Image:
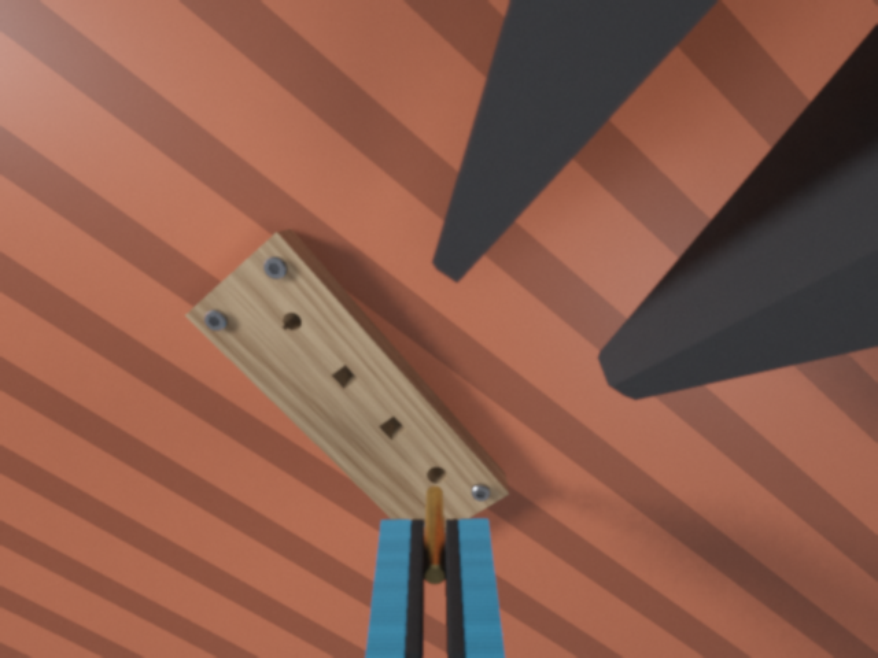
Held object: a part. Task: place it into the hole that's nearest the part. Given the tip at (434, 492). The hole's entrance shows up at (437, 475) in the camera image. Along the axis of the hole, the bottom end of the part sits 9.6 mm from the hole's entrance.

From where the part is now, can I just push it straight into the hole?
Not yet. Tilt the part's tail end 2 deg left and 10 deg away from the camera, pivoting on its tip. Move the part 0.0026 m away from the camera. Then slide it straight in.
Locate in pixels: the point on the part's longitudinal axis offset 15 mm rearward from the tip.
(434, 533)
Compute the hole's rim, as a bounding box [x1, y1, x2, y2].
[426, 466, 447, 483]
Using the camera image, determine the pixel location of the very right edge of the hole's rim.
(447, 476)
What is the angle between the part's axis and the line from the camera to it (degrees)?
31
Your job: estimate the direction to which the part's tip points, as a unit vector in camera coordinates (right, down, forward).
[-0.01, -0.17, 0.99]
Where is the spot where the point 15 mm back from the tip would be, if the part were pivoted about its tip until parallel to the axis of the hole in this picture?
(431, 543)
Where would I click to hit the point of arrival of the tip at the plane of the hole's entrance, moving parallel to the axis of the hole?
(436, 467)
